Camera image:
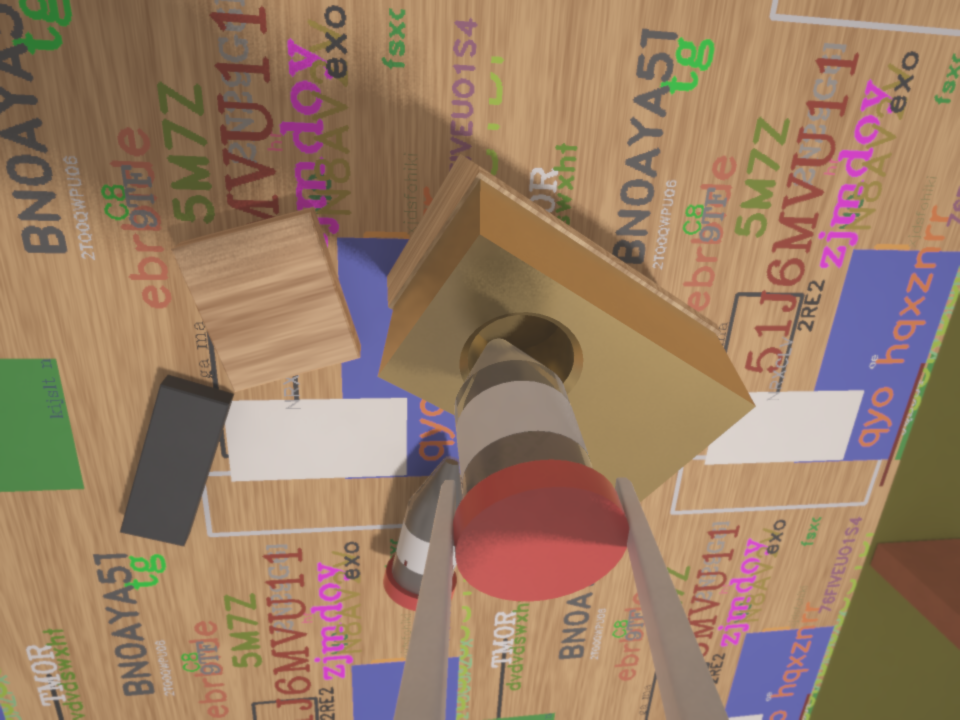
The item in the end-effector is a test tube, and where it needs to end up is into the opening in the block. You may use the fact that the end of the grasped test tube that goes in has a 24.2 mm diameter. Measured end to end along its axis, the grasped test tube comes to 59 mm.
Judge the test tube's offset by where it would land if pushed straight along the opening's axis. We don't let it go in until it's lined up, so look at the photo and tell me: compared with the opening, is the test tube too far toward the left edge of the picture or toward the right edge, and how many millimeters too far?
Toward the left edge, 5 mm
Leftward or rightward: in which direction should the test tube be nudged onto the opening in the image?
Rightward
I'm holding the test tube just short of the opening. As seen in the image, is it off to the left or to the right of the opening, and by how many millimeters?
To the left, 5 mm
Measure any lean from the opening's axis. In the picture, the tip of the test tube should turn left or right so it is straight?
right
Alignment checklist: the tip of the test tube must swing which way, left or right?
right
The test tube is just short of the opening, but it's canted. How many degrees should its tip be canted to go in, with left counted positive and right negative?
-6°
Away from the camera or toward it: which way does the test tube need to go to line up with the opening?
away
